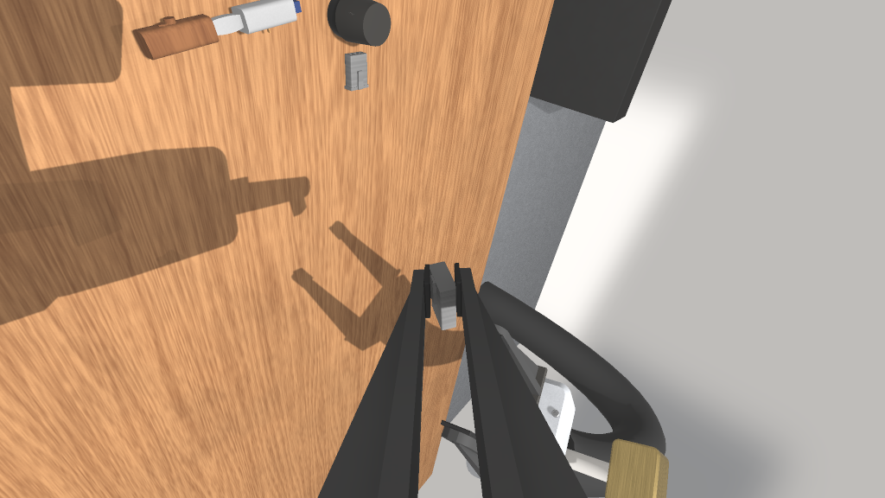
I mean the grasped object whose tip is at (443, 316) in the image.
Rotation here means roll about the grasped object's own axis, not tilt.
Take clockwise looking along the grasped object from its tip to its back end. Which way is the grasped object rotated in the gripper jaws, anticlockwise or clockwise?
clockwise
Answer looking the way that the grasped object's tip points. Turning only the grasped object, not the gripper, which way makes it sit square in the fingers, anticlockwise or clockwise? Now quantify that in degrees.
clockwise, 16 degrees
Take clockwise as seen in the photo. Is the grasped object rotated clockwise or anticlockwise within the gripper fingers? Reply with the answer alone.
anticlockwise
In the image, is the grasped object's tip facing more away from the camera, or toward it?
away
